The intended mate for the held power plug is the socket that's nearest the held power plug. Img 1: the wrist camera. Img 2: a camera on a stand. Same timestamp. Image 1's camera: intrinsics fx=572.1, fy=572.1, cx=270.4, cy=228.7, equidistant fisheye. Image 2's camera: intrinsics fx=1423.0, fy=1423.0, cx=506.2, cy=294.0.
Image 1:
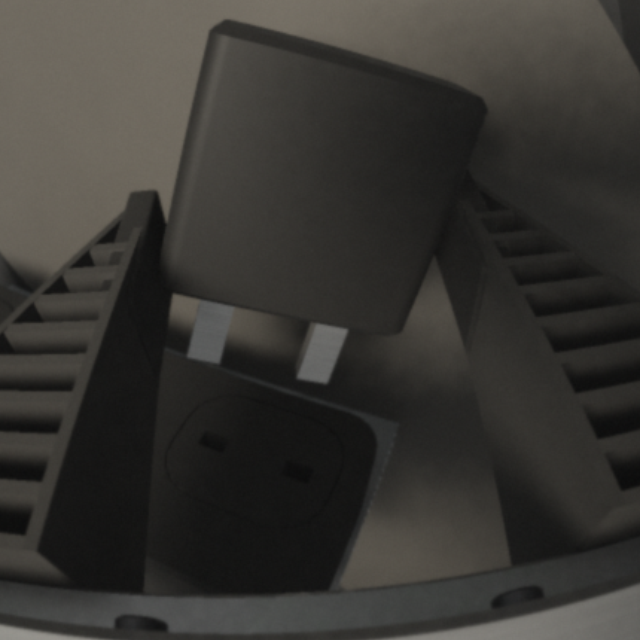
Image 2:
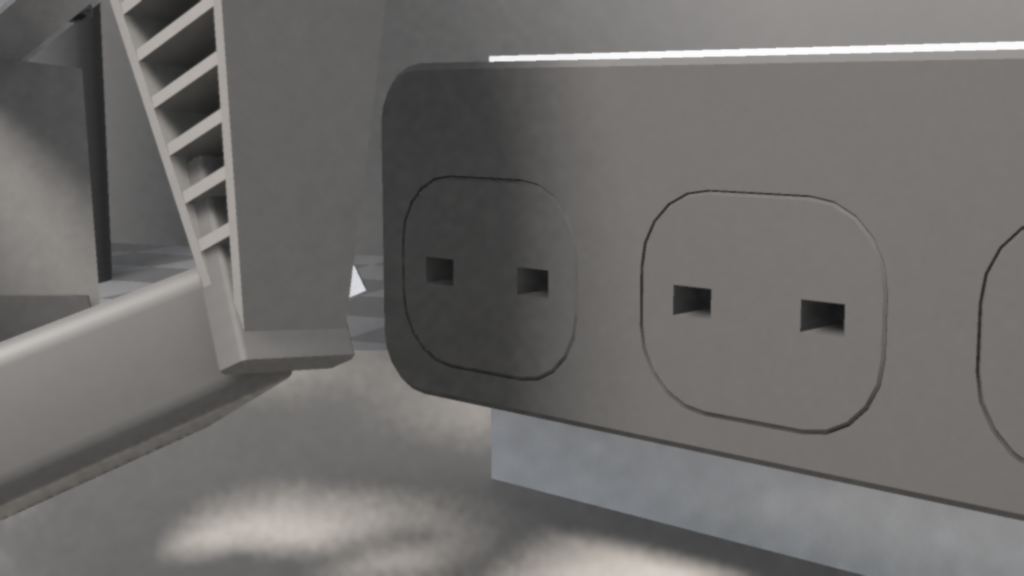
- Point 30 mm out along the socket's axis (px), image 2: [346, 295]
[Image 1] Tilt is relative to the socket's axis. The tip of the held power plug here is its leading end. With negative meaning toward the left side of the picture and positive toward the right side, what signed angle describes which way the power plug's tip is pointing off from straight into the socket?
-15°
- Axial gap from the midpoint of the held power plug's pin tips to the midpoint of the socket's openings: 32.8 mm
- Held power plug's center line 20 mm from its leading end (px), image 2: [211, 350]
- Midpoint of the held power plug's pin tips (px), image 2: [327, 301]
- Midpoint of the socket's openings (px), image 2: [484, 276]
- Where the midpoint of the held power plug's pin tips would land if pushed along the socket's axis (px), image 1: [260, 455]
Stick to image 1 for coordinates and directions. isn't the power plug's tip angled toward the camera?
yes
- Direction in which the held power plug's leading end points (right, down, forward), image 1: [-0.25, 0.89, 0.38]
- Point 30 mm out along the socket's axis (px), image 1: [251, 377]
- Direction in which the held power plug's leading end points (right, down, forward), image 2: [0.77, -0.35, 0.53]
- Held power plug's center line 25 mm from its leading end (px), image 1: [291, 258]
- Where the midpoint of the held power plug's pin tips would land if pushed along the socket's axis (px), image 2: [480, 280]
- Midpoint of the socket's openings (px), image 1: [254, 456]
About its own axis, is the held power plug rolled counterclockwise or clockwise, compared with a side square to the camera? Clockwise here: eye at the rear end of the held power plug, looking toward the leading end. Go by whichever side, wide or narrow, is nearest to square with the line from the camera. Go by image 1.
Counterclockwise
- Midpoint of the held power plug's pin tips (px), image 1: [257, 367]
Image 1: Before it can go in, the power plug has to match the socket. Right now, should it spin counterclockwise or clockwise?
clockwise
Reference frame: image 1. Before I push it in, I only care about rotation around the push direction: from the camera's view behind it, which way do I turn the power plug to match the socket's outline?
Clockwise
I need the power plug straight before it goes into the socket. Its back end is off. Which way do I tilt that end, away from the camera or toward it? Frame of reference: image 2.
Toward the camera.
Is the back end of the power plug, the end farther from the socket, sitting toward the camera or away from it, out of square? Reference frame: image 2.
Away from it
